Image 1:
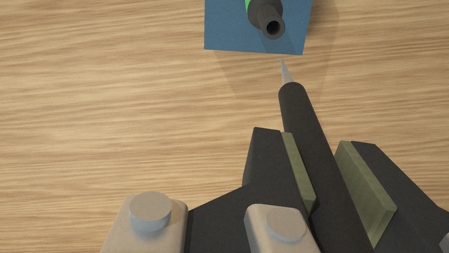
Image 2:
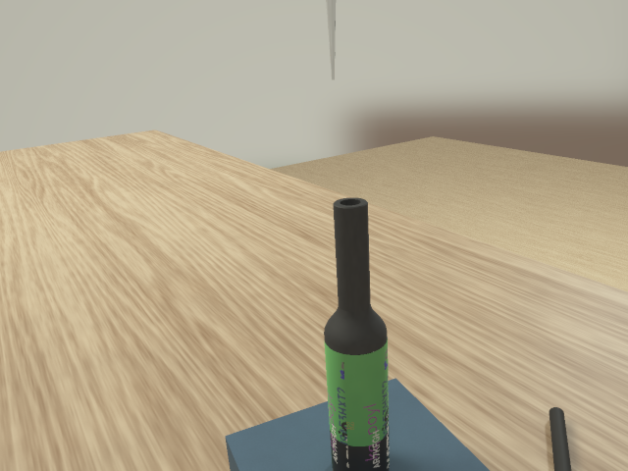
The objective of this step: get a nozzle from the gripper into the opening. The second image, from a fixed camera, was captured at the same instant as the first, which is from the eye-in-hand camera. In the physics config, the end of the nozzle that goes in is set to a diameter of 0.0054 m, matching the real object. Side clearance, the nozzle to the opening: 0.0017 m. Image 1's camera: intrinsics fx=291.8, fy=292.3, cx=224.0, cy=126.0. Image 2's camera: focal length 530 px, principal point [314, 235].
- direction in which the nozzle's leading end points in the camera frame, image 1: [0.10, -0.45, 0.89]
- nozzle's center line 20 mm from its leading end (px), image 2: [331, 23]
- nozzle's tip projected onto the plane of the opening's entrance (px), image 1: [271, 36]
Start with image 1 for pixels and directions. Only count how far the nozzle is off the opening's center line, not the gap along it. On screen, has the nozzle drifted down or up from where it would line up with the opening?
Down
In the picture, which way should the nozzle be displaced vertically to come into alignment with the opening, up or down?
Up
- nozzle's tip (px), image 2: [333, 80]
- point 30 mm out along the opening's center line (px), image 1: [279, 40]
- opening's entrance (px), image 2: [350, 202]
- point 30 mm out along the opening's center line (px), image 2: [347, 129]
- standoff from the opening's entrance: 49.4 mm
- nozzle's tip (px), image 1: [281, 60]
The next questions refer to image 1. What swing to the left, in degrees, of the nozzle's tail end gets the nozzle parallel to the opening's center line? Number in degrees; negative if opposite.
-4
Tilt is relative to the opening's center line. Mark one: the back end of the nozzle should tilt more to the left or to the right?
right
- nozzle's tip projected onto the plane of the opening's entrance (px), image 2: [338, 203]
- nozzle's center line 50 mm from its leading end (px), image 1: [292, 97]
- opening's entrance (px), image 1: [273, 28]
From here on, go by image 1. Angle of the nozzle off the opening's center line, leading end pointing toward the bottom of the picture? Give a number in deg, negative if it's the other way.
3
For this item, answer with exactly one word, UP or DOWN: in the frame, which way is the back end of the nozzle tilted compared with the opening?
UP
